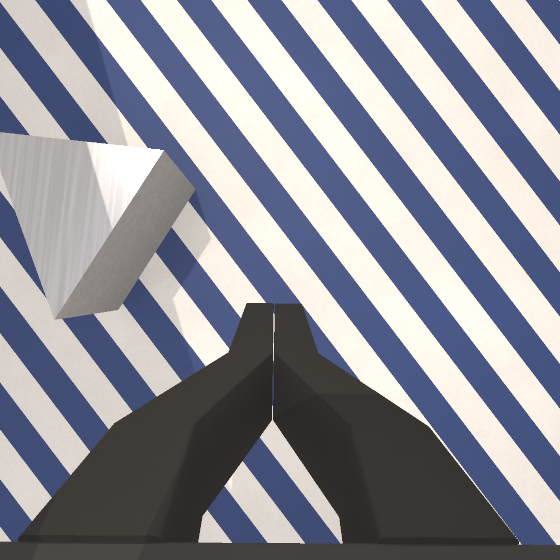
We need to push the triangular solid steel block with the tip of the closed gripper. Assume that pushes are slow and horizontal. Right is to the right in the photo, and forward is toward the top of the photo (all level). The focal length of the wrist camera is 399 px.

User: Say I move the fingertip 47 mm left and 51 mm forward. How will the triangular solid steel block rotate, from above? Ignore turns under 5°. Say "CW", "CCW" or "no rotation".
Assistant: CCW
